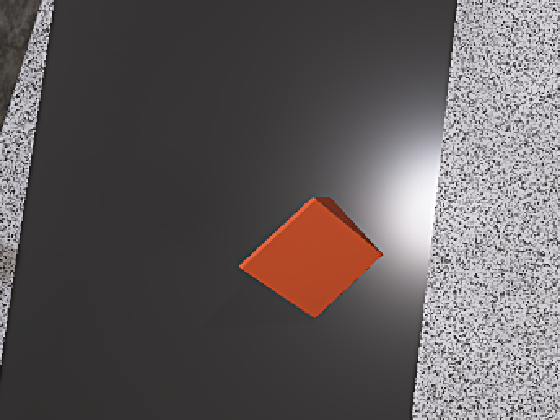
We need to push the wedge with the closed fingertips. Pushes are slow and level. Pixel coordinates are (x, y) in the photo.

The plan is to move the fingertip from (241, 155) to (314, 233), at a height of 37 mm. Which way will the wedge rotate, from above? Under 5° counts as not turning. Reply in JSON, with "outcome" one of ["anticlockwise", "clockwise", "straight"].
{"outcome": "clockwise"}
